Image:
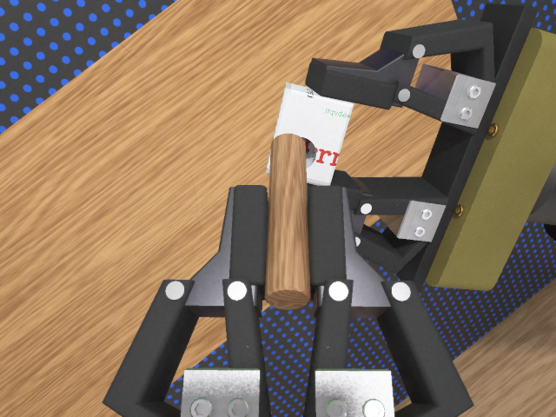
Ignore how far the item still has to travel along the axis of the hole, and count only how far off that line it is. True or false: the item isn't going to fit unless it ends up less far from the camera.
False
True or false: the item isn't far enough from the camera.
True
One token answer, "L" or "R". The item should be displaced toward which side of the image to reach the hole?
R
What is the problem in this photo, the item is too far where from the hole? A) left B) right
A
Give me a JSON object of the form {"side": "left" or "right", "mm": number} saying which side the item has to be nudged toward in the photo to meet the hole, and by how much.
{"side": "right", "mm": 3.8}
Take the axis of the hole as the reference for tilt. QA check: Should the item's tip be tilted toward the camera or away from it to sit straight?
The tip should be tilted 27.2° away from the camera.
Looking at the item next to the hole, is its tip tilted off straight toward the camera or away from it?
Its tip is tilted off toward the camera.
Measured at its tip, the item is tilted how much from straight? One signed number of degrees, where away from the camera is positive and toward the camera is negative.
-27.2°
